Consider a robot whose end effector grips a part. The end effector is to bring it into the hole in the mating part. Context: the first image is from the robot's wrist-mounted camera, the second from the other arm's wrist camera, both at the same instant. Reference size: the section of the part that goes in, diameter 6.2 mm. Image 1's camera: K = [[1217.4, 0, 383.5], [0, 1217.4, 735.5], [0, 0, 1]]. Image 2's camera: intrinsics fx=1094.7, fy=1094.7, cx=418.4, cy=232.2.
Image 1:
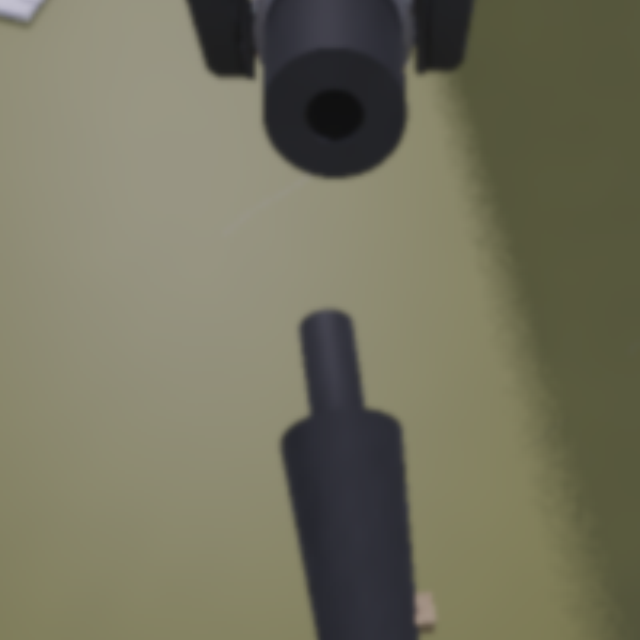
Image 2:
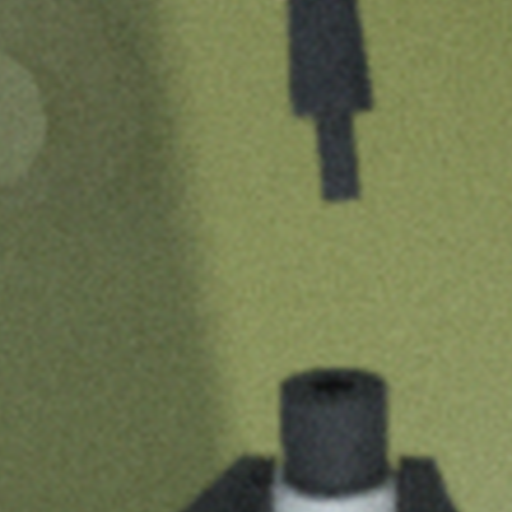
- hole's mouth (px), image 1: [334, 116]
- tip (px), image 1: [325, 324]
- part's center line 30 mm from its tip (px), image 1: [359, 573]
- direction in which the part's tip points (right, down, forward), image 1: [-0.13, -0.96, 0.24]
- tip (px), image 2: [342, 201]
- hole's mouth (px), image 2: [333, 384]
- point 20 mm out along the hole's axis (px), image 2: [331, 263]
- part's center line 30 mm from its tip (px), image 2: [323, 13]
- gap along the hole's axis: 29.2 mm
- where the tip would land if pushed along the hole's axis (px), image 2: [344, 376]
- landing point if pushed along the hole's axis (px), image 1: [324, 147]
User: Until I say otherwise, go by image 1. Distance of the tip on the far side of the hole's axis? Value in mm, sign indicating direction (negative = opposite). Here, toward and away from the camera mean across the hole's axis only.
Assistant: 4.2
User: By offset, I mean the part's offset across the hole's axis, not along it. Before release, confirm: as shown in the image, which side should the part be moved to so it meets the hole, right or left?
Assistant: Right
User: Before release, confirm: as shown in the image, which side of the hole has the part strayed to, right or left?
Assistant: Left
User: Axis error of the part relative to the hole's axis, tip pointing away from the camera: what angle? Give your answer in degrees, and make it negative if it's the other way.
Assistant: -12
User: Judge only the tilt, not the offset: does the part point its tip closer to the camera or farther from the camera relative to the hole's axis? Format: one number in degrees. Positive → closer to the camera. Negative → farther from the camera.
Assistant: 12
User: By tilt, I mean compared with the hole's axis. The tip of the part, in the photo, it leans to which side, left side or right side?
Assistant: left
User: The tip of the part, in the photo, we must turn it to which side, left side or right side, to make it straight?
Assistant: right
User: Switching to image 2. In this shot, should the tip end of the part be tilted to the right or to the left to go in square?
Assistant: It should be tilted to the left.
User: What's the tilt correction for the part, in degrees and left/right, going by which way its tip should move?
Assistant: 5° left
